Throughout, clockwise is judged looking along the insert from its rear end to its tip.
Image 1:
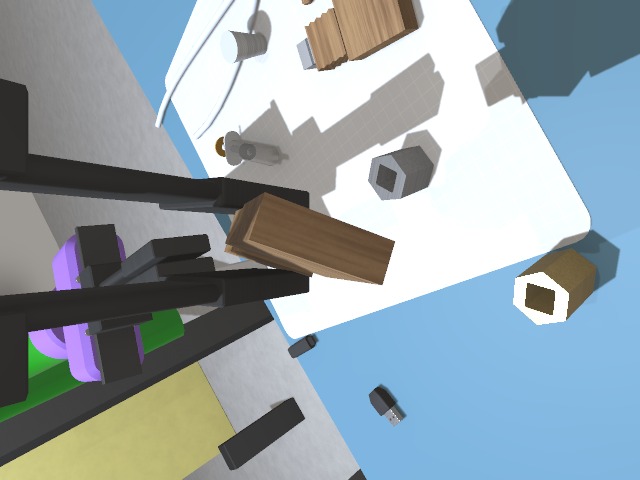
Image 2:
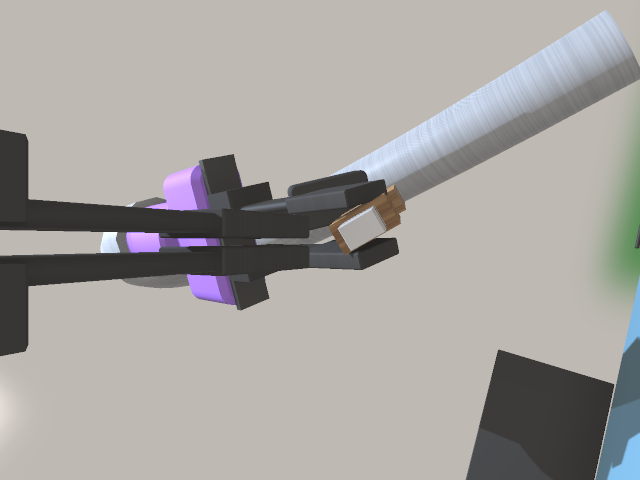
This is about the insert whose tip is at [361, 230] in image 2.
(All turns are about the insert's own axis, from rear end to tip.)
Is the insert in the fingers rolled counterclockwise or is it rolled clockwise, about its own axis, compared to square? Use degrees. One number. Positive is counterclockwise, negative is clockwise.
-18.8
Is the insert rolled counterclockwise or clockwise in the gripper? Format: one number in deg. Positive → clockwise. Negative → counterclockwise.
18.8
